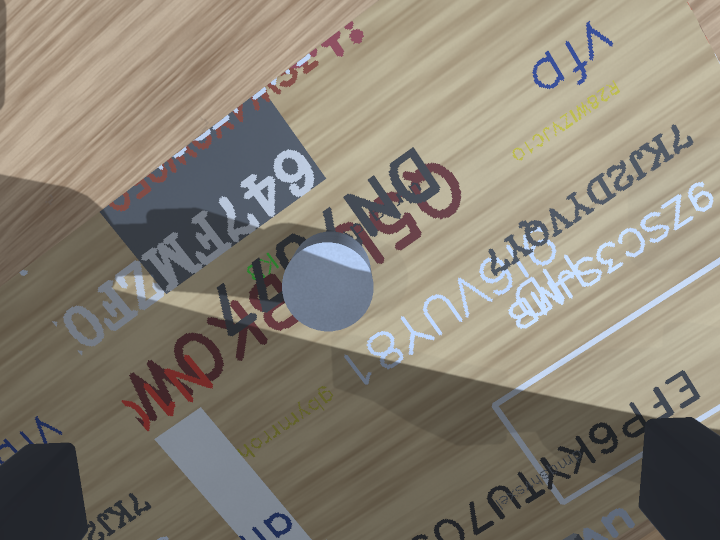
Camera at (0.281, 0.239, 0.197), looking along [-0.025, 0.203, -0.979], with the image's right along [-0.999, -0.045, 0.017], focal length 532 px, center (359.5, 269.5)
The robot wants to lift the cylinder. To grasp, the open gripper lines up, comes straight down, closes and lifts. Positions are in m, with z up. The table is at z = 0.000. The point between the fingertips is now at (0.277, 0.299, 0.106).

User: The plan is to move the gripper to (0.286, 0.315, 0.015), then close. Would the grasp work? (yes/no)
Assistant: no

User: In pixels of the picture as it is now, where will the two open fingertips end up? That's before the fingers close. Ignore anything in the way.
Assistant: (183, 377) and (477, 365)

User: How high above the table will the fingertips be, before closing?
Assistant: 0.015 m

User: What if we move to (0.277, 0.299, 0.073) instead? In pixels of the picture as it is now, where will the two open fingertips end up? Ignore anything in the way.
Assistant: (146, 410) and (572, 393)

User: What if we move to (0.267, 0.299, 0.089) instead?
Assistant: (162, 444) and (644, 425)

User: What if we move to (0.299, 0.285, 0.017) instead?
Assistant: (140, 297) and (449, 285)
